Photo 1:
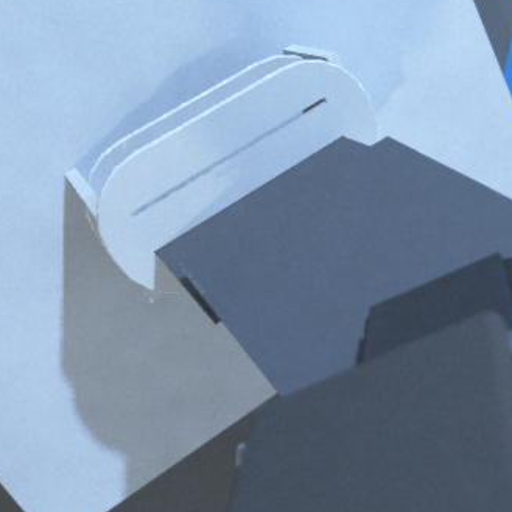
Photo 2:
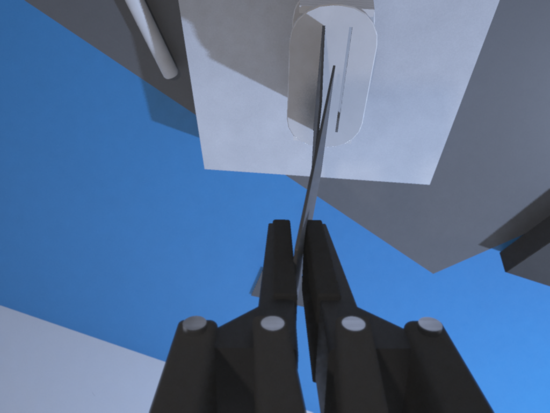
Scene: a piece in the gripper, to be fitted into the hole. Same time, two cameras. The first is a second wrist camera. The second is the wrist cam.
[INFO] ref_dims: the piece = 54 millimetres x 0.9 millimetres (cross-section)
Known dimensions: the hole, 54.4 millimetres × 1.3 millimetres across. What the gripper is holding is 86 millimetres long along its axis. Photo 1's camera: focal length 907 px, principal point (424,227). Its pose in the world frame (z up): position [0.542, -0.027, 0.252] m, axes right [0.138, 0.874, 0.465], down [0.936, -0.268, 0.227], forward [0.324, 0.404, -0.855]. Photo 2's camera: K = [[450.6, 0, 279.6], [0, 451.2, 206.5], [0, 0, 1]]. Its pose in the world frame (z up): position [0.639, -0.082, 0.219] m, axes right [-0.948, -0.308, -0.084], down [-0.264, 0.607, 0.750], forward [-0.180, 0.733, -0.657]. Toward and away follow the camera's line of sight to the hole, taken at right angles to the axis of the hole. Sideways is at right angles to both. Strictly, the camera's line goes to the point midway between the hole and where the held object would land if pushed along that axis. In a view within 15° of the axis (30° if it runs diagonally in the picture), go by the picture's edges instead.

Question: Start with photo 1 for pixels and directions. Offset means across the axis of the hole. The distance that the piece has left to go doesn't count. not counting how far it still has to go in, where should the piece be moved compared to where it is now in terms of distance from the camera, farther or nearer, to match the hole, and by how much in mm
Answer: nearer, 7 mm
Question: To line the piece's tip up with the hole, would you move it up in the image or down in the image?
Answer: Up
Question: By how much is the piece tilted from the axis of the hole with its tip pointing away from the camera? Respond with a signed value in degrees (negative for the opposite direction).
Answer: -5
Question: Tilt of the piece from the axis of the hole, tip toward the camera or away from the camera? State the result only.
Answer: Toward
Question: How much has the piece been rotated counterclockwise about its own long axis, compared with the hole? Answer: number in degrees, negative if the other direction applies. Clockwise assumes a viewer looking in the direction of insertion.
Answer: -1
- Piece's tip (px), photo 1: (286,198)
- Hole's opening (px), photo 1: (231,155)
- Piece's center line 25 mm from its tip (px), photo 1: (334,235)
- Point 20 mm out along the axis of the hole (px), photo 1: (257,170)
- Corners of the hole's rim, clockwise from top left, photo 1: (133,211), (321,99), (323,103), (136,215)
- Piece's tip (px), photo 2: (326,123)
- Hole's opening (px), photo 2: (343,84)
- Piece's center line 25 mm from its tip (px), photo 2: (318,163)
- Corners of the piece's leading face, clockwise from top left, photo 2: (332,68), (335,68), (321,168), (319,168)
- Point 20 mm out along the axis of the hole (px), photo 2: (343,112)
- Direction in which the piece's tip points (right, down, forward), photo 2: [0.19, -0.73, 0.65]
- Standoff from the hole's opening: 27 mm
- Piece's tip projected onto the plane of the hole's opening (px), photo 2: (327,86)
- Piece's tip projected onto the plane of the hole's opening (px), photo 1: (249,176)
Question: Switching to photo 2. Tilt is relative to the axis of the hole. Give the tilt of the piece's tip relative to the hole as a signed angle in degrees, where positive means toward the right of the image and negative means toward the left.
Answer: +6°
